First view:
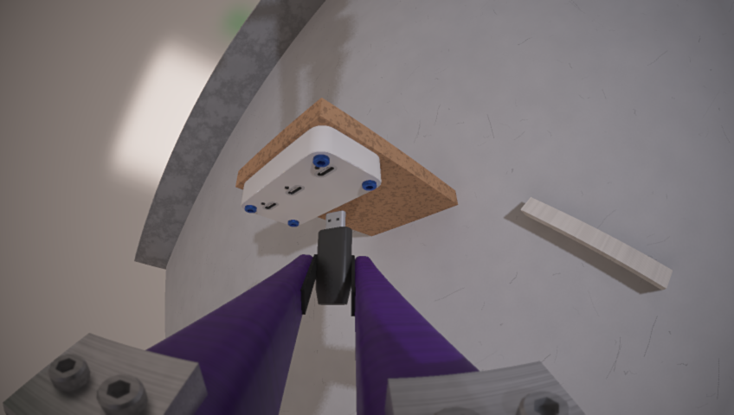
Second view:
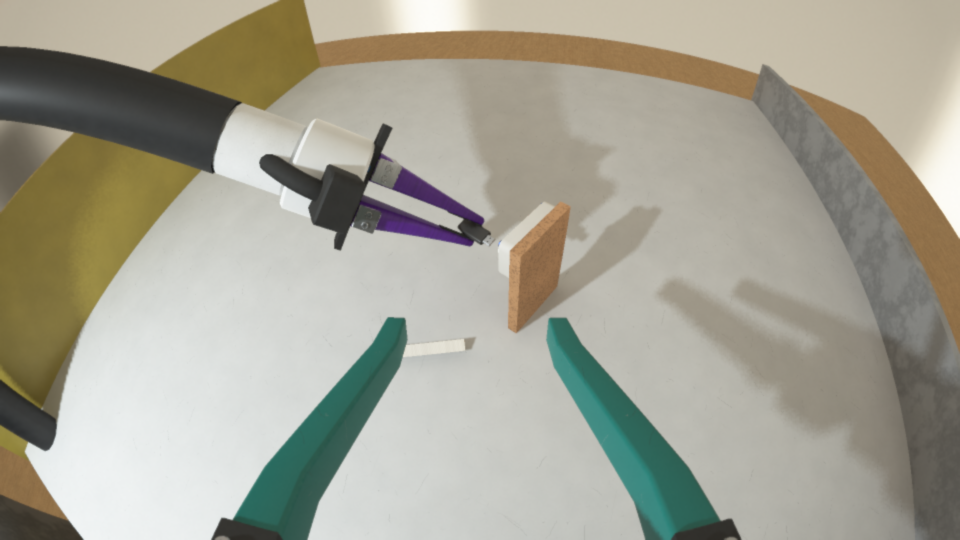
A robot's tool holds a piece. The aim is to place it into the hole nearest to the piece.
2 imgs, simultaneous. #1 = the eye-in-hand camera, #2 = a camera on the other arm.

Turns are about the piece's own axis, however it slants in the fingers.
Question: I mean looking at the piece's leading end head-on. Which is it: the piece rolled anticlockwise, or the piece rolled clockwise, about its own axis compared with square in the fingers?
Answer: Clockwise

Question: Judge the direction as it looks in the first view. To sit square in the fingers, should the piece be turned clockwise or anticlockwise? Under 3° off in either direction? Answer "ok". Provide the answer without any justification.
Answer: Clockwise

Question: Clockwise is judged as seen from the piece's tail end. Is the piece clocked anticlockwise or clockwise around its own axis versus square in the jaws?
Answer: Anticlockwise

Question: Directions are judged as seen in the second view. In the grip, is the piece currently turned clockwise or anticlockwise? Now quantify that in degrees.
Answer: Clockwise, 29.1°
